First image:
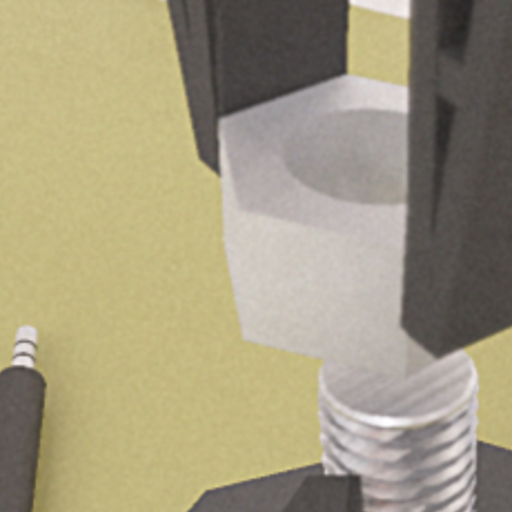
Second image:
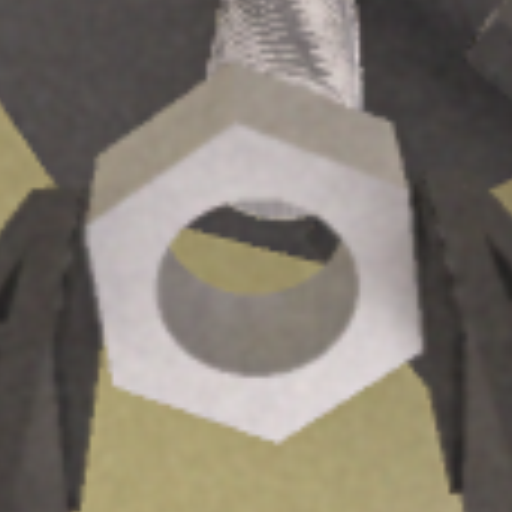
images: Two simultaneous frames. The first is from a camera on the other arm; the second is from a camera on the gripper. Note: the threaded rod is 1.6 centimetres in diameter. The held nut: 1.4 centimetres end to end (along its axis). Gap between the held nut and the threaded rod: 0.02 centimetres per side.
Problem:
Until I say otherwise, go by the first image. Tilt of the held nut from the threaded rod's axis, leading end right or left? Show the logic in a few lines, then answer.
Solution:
Leading end at (372, 281)
10 mm back along its center line: (375, 190)
If it were straight, that would be at (368, 188)
The difference has a component of 7.0 px right
At about 11.3 px/mm, that's 7.0 / 11.3 = 0.6 mm
Its tail end leans asin(0.6 / 10) = 3° that way, so its leading end points left
Answer: Left

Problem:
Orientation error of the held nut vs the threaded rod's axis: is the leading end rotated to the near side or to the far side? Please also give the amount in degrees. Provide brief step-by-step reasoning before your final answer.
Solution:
Leading end at (372, 281)
10 mm back along its center line: (375, 190)
If it were straight, that would be at (368, 188)
The difference has a component of 1.6 px to the near side
At about 5.73 px/mm, that's 1.6 / 5.73 = 0.3 mm
Its tail end leans asin(0.3 / 10) = 2° that way, so its leading end points to the far side
Answer: Far side, 2°
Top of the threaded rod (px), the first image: (397, 371)
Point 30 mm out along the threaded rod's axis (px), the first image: (390, 89)
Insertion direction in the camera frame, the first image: [-0.02, 0.78, 0.62]
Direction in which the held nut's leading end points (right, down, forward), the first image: [-0.09, 0.76, 0.64]
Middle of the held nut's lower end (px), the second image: (254, 213)
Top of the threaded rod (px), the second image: (280, 151)
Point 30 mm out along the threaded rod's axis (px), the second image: (270, 327)
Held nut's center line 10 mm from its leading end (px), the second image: (256, 268)
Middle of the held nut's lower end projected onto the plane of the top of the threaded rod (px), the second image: (258, 162)
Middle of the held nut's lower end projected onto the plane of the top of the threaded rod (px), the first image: (375, 366)
